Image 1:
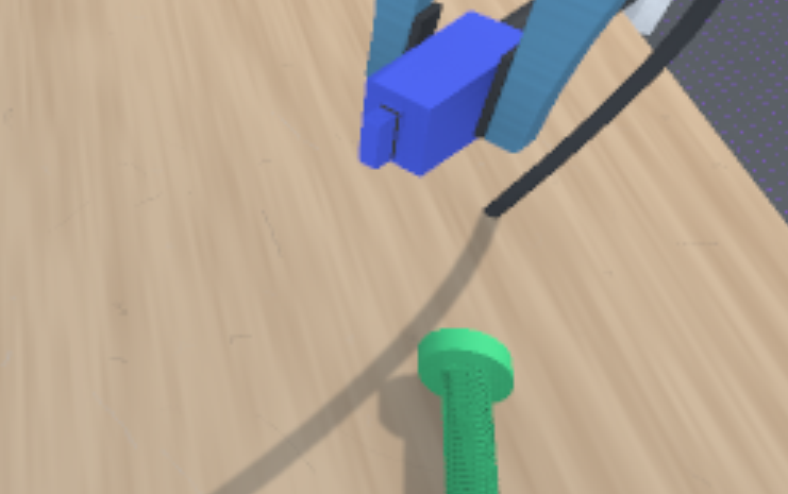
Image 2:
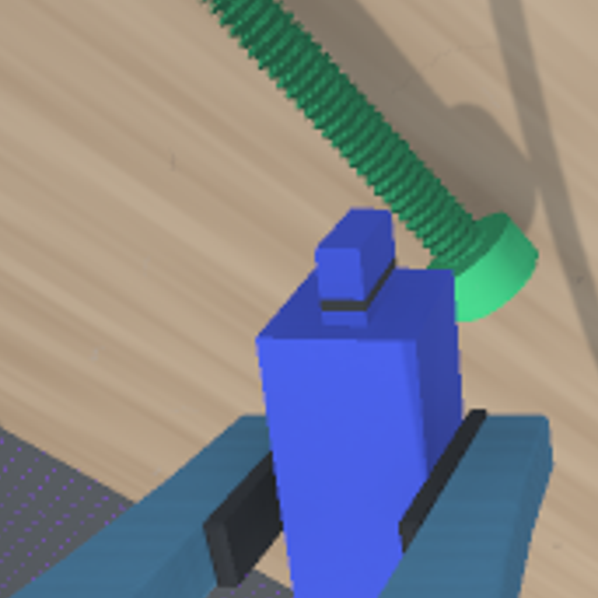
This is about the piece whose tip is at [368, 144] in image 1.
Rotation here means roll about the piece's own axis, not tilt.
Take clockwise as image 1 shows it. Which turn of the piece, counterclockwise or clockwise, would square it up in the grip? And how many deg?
clockwise, 6°

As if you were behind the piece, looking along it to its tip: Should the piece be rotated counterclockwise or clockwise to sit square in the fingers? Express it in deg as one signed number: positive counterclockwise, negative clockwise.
6

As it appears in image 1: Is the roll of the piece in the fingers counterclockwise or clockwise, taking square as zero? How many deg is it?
counterclockwise, 6°
